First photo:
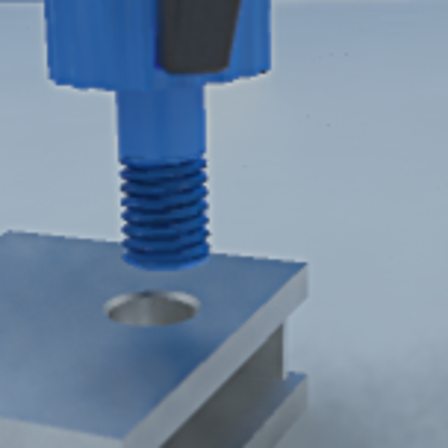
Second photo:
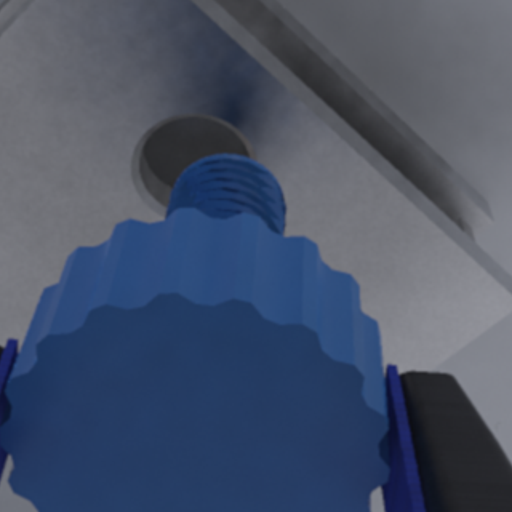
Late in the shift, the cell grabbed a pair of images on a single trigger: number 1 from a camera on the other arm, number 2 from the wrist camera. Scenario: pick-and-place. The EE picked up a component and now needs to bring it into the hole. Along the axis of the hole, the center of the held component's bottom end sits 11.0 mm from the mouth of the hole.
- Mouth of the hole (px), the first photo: [152, 307]
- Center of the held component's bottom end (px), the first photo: [166, 259]
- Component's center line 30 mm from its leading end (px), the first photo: [160, 94]
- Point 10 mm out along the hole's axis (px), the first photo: [150, 257]
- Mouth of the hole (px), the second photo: [194, 171]
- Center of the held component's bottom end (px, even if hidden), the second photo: [228, 202]
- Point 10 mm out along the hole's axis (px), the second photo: [190, 206]
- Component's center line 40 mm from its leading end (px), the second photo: [201, 394]
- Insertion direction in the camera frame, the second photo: [0.01, -0.50, 0.86]
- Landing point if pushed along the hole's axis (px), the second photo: [230, 163]
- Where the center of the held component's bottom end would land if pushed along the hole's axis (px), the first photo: [168, 316]
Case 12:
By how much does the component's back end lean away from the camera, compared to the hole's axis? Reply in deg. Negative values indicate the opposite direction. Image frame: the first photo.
2.5
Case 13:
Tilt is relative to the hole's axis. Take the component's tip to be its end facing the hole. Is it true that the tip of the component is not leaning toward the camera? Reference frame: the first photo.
No
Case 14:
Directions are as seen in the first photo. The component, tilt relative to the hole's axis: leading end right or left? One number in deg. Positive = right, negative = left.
0.3
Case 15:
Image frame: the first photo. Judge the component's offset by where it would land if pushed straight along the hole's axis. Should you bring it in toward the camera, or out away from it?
Out away from it
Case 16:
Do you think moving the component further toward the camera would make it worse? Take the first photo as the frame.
Yes
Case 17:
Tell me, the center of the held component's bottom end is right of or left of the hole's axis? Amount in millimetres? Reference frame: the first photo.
Right, 3 mm
